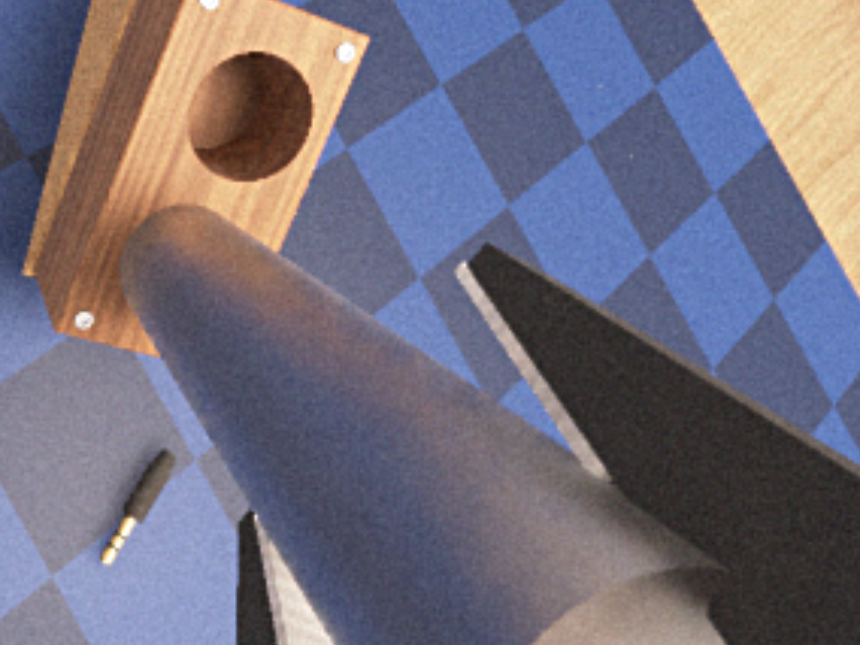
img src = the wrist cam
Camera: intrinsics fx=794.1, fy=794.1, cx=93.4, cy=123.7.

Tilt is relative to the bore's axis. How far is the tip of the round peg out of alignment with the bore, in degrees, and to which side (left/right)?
4 degrees, right
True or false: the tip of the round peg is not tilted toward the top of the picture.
True
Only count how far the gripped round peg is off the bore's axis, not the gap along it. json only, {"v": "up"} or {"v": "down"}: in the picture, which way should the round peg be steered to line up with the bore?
{"v": "up"}
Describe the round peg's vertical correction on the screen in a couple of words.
Move it up
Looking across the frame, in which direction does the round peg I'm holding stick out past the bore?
To the left.
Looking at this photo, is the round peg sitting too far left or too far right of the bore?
It's sitting too far left.
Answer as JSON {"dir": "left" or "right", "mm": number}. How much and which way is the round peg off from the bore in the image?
{"dir": "left", "mm": 16.7}
